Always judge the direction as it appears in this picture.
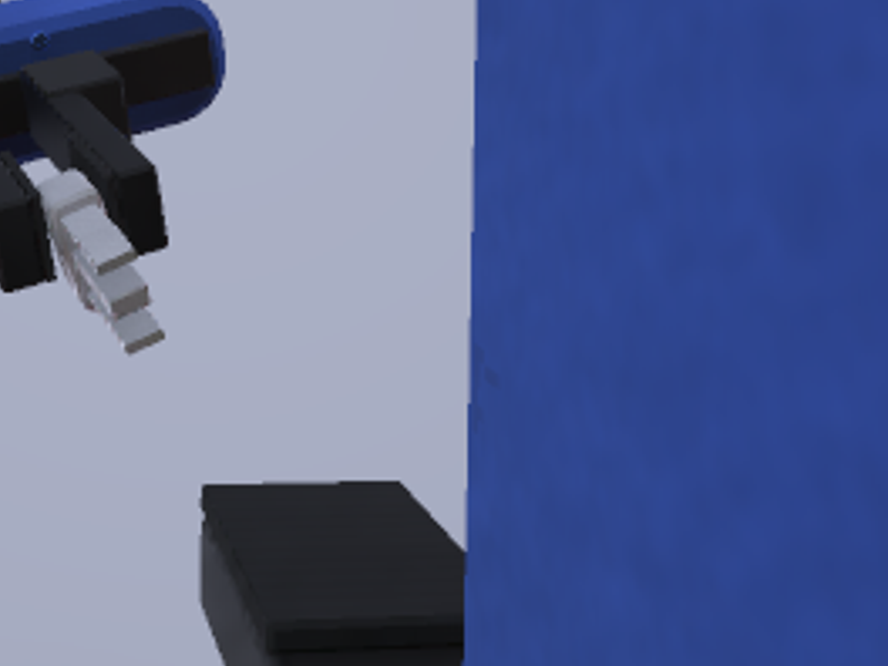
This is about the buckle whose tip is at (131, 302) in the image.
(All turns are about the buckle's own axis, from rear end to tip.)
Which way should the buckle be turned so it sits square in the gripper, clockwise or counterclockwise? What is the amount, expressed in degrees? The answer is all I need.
clockwise, 9 deg
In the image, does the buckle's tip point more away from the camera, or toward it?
toward
